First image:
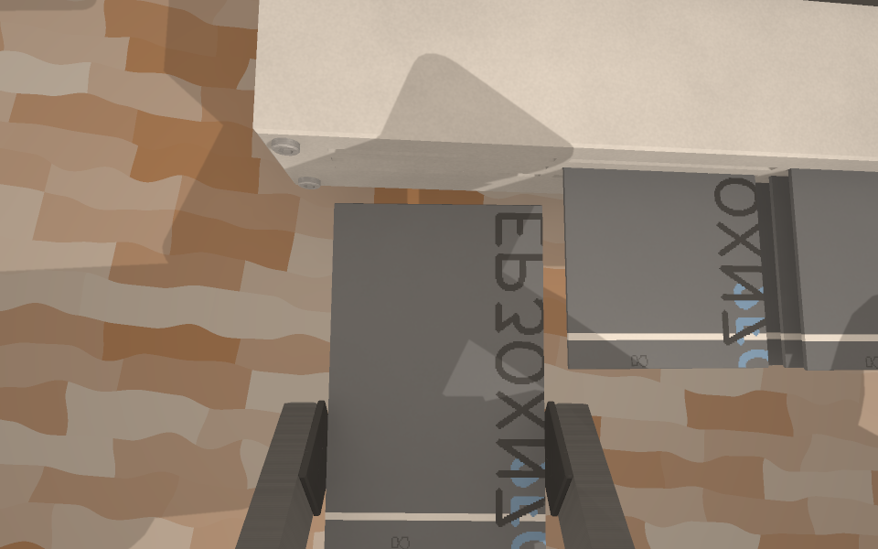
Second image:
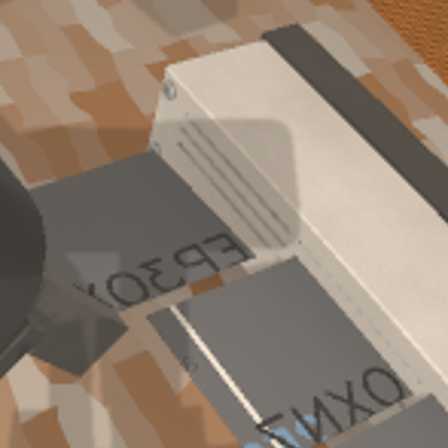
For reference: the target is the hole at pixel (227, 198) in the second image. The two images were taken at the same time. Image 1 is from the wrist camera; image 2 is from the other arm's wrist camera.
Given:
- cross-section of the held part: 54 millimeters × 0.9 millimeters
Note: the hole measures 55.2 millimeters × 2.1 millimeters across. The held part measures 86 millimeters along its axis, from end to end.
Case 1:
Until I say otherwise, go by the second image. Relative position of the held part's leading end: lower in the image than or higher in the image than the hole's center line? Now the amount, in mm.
2 mm higher

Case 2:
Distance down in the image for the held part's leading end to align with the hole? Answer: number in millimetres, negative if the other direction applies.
2

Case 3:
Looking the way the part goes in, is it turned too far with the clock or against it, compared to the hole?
Against it

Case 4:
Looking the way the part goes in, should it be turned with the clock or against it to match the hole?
With it

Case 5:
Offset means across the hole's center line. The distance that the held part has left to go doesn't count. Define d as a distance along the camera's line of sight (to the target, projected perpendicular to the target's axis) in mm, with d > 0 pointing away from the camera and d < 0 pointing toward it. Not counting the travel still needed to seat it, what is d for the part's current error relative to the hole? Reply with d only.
-2

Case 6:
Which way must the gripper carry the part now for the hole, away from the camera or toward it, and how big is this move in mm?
Away from the camera, 2 mm.

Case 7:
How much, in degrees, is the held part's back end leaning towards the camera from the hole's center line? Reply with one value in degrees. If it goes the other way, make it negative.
-1

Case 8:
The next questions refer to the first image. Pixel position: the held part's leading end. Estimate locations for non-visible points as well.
[438, 204]

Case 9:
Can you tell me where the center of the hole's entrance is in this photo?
[439, 171]

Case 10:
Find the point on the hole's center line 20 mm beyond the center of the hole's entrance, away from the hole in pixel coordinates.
[439, 245]

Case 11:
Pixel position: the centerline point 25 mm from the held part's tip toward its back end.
[437, 300]

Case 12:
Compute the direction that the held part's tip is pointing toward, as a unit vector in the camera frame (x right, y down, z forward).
[0.01, -1.00, 0.08]

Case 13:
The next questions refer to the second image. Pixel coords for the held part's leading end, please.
[202, 200]

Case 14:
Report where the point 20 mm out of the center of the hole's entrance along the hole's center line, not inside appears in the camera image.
[173, 217]

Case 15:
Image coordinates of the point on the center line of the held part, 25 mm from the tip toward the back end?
[133, 225]

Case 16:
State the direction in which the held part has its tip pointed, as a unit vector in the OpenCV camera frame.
[0.88, -0.28, 0.39]

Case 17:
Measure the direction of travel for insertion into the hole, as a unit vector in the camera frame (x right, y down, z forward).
[0.87, -0.26, 0.41]

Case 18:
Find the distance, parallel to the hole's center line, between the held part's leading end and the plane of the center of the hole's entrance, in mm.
10 mm

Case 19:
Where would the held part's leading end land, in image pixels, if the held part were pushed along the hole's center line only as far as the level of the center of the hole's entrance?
[227, 191]

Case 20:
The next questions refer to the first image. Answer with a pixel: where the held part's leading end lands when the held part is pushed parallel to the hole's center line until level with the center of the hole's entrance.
[438, 168]
